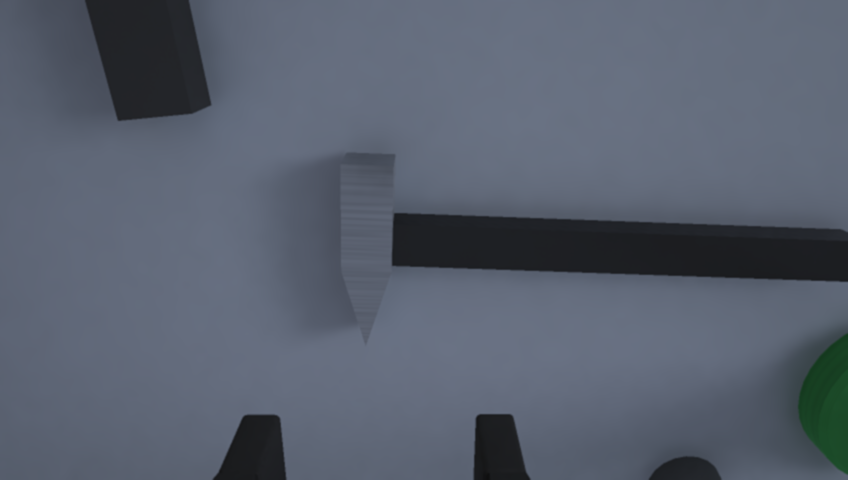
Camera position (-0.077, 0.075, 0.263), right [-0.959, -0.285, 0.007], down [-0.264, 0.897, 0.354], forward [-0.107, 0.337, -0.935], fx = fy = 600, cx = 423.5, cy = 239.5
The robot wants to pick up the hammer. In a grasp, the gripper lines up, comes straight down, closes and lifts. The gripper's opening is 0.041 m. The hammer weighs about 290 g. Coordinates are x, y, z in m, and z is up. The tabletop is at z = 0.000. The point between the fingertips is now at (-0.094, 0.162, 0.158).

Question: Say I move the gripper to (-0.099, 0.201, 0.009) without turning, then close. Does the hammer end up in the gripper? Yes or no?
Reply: Yes

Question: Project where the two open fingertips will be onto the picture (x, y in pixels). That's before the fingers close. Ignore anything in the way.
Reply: (345, 301) and (432, 301)

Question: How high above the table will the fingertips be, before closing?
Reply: 0.009 m

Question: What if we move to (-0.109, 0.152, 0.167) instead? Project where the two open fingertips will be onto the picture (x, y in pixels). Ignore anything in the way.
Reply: (361, 456) and (568, 456)

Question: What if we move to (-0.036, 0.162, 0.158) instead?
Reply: (7, 384) and (207, 383)

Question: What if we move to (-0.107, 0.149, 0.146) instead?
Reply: (364, 383) and (543, 382)

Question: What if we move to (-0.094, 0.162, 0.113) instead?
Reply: (319, 342) and (463, 342)

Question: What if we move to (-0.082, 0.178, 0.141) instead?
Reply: (239, 445) and (404, 444)

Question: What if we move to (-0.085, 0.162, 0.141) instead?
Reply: (265, 393) and (436, 393)
